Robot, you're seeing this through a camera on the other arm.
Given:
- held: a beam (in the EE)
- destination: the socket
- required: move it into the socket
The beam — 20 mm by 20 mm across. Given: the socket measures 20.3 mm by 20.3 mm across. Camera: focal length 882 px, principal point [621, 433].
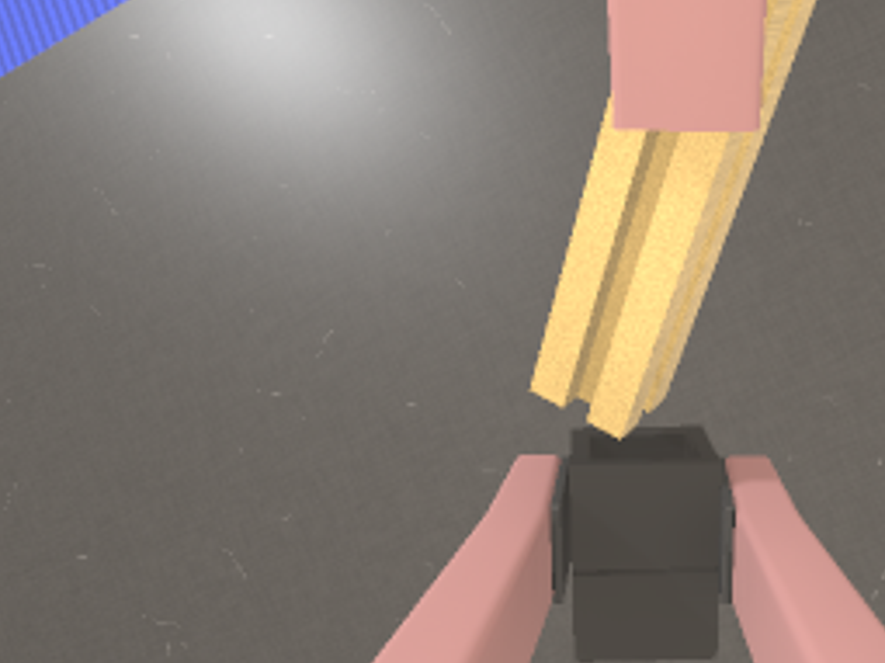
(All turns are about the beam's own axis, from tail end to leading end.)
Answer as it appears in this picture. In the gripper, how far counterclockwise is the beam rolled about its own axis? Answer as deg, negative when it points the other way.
-19
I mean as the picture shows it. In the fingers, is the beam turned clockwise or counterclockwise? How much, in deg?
19° clockwise
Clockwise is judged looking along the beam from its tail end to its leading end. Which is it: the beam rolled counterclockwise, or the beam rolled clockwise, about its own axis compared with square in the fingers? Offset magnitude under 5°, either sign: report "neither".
Clockwise
